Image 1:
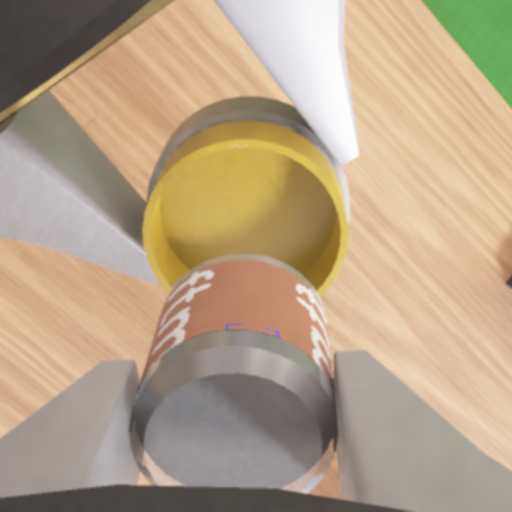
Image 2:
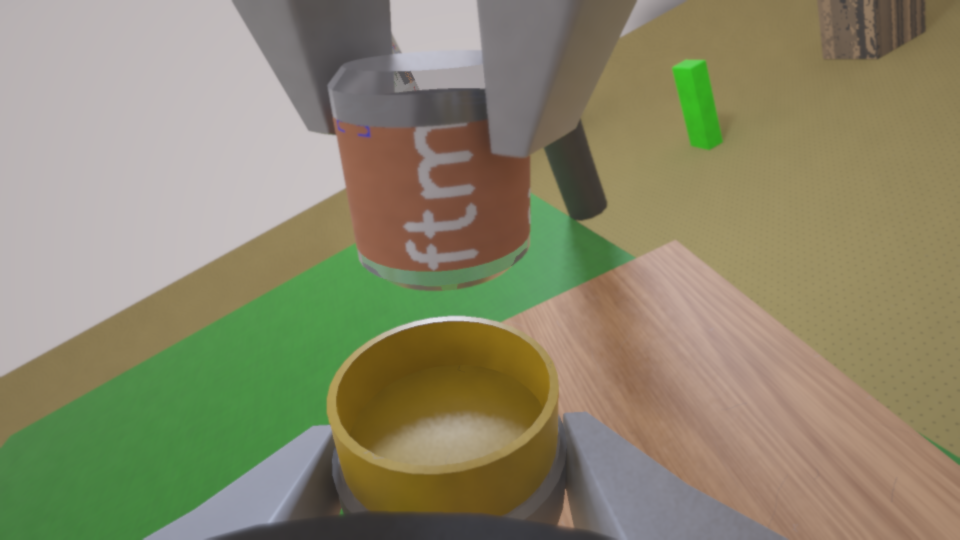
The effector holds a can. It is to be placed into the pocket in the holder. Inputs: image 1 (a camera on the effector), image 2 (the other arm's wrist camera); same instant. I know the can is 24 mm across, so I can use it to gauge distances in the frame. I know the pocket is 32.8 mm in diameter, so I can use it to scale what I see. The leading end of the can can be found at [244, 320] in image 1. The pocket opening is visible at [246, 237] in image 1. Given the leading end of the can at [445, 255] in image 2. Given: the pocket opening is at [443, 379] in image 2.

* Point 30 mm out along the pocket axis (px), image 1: [236, 337]
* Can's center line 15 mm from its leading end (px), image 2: [436, 151]
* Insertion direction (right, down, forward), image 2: [0.05, 0.88, 0.47]
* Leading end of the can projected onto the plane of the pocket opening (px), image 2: [456, 364]
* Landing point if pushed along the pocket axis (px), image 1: [249, 257]
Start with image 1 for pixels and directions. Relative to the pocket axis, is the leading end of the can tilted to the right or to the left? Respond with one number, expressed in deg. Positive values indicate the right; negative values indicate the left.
0
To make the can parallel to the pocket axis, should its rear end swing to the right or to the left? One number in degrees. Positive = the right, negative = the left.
0
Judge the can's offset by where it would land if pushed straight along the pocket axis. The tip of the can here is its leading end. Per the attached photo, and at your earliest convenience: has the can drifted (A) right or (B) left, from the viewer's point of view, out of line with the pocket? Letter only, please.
A
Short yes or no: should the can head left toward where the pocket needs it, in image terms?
Yes
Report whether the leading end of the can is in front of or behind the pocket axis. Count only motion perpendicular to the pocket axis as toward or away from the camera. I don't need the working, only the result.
Behind
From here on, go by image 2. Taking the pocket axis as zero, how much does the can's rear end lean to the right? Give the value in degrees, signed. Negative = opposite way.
0
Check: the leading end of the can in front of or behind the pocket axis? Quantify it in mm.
3 mm behind
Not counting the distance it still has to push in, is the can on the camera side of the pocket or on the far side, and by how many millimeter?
On the far side, 3 mm.
